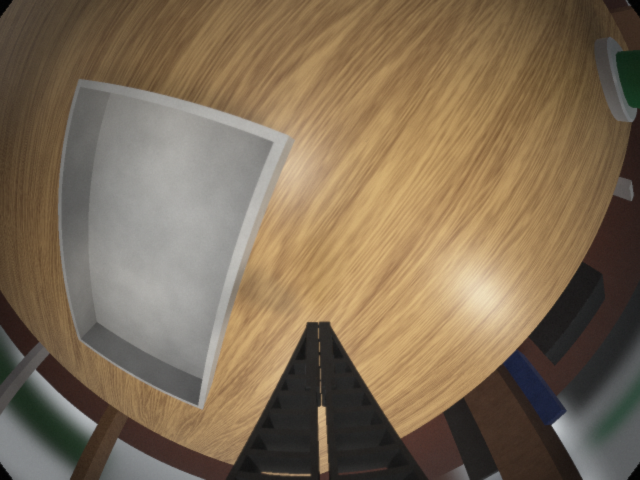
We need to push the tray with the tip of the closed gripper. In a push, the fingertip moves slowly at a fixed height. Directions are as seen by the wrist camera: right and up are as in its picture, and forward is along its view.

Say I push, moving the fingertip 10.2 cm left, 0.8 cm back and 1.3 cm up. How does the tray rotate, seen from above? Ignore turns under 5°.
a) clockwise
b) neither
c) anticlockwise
a

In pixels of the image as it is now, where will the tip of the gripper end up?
[147, 301]
